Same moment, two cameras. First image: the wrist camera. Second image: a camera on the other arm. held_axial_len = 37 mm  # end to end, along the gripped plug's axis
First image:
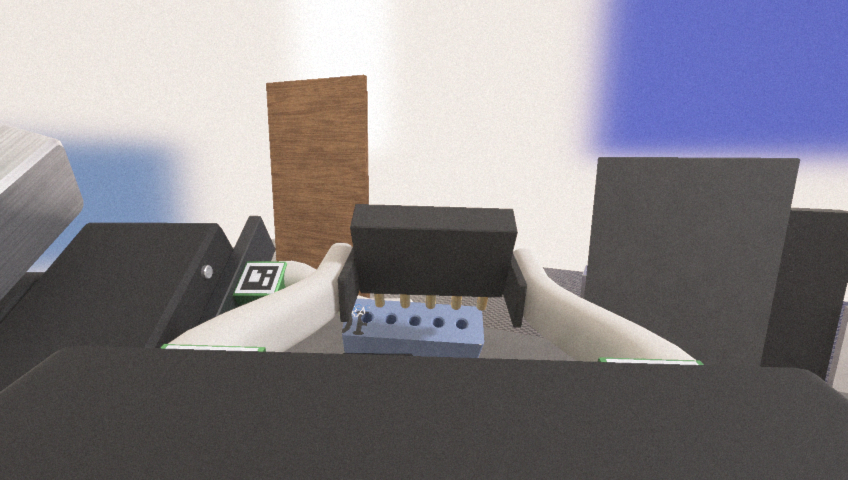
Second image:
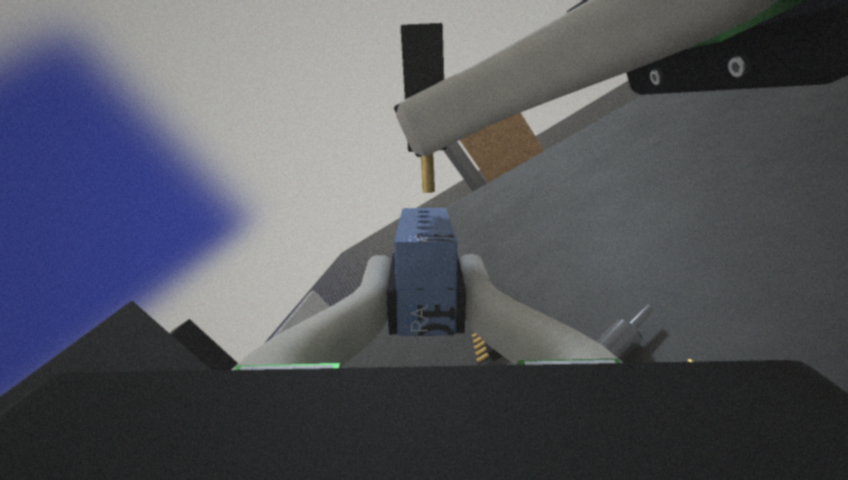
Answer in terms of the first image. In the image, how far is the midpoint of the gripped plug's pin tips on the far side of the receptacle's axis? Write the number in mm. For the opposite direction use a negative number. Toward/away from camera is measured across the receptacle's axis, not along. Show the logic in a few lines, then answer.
The first image: leading end at (430, 305), receptacle at (414, 320)
The second image: leading end at (427, 180), receptacle at (424, 221)
Let g be the gap along the axis, d the offset away from the first image's camera, and s the offset to the right in the first image
s ≈ 4.5 mm
In the first image it looks 5.3 mm out along the axis: 0.53 g + 0.85 d - 0.03 s = 5.3
In the second image it looks 11.7 mm out along the axis: 0.98 g + 0.01 d + 0.2 s = 11.7
Solving: g = 11.0 mm, d = -0.5 mm
Answer: -0.5
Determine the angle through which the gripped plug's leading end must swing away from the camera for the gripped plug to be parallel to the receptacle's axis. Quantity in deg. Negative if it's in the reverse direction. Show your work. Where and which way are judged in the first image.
If it were straight, the gripped plug would be seen about 35° from end-on
It's seen about 37° from end-on
Its tail end leans 37 - 35 = 2° away from the camera, so its leading end points toward the camera
Answer: +2
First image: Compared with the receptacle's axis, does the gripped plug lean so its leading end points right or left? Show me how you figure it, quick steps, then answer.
Leading end at (430, 305)
30 mm back along its center line: (433, 236)
If it were straight, that would be at (441, 240)
The difference has a component of 8.0 px left
At about 3.81 px/mm, that's 8.0 / 3.81 = 2.1 mm
Its tail end leans asin(2.1 / 30) = 4° that way, so its leading end points right
Answer: Right
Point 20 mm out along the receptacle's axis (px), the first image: (418, 284)
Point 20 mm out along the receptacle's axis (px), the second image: (424, 149)
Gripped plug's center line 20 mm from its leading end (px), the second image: (424, 107)
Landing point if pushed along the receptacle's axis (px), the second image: (427, 218)
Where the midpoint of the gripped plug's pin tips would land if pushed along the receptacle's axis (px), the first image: (427, 323)
